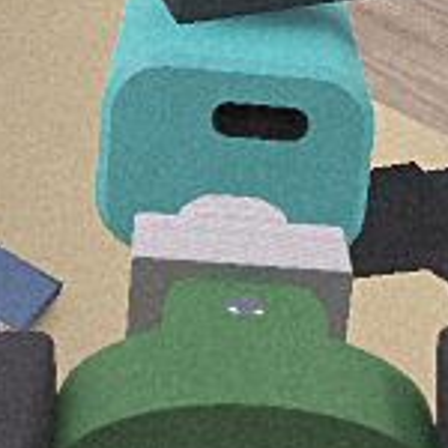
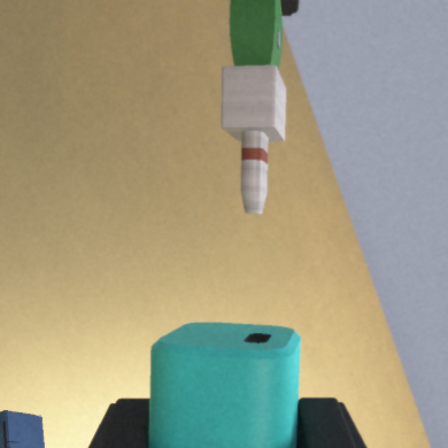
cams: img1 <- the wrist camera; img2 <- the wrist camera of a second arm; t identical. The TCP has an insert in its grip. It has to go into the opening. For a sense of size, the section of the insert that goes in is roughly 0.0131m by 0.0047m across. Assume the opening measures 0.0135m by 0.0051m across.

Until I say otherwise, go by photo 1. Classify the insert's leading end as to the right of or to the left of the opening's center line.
Left

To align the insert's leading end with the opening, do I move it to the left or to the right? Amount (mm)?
Right, 4.0 mm

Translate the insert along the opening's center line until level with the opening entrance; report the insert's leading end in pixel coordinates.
[231, 136]

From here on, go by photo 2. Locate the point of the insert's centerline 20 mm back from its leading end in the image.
[255, 120]

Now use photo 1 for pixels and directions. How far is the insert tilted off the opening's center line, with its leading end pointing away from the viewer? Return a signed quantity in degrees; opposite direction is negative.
-0.7

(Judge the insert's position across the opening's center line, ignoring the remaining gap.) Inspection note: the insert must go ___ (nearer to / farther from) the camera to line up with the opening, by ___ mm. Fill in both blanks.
Nearer to, 1.9 mm

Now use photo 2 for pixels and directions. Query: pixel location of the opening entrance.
[257, 337]

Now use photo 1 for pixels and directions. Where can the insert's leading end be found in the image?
[231, 207]

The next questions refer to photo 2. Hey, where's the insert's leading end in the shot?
[253, 213]

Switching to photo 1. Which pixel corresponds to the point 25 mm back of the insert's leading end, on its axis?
[237, 295]

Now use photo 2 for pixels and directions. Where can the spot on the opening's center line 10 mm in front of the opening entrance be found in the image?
[259, 291]

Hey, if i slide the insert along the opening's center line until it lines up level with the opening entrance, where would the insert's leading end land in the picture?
[249, 334]

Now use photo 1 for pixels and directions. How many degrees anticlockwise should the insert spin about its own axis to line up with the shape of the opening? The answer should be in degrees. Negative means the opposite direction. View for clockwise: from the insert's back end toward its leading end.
-0.3

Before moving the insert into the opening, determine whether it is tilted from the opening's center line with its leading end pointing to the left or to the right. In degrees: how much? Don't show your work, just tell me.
Left, 1.3 deg

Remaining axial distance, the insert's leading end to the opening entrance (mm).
26.9 mm

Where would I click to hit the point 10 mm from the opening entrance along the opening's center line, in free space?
[261, 146]

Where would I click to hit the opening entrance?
[260, 122]

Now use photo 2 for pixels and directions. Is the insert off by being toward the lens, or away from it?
Away from the lens, 4.0 mm.

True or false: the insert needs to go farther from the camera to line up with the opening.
False
